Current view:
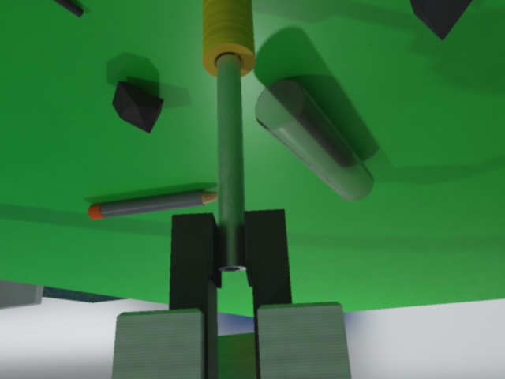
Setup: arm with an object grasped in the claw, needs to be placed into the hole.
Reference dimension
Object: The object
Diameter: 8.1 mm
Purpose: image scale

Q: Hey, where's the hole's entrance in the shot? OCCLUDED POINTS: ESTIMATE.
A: (229, 62)

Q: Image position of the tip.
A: (228, 62)

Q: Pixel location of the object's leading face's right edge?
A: (240, 62)

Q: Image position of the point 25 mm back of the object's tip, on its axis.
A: (229, 125)

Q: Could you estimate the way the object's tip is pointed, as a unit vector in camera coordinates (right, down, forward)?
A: [-0.04, -0.92, 0.38]

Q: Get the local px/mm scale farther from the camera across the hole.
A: 1.9

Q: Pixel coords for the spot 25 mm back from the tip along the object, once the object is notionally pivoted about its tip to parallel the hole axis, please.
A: (230, 125)

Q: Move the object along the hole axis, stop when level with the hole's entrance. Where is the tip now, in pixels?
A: (228, 59)

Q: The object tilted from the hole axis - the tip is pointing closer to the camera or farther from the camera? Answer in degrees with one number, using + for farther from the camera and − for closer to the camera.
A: 0

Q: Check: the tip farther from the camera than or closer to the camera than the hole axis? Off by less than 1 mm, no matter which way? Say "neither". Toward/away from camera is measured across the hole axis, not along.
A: closer

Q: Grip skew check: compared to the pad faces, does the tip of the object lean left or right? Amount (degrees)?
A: 1° right
